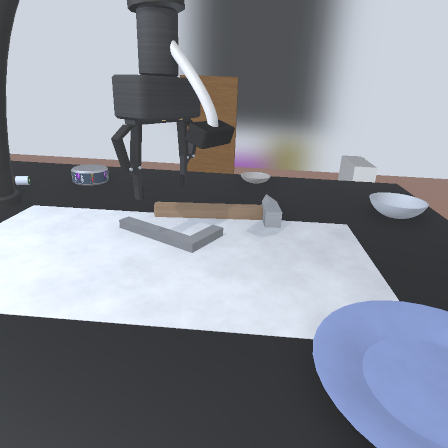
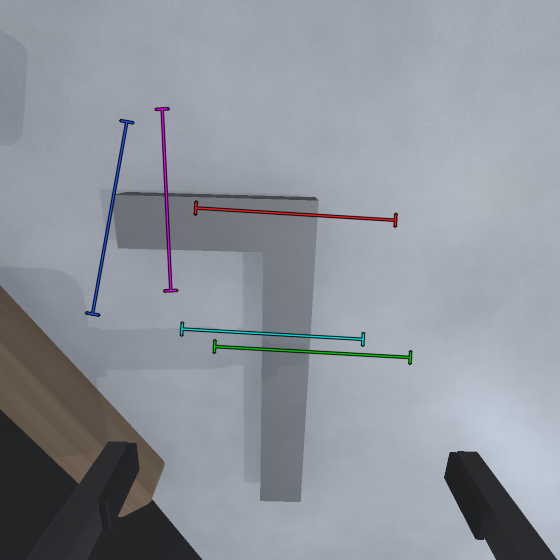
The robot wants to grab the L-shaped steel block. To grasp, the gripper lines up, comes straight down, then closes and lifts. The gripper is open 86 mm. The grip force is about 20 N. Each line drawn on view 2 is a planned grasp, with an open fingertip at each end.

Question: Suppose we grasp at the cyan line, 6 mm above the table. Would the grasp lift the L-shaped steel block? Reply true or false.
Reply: true
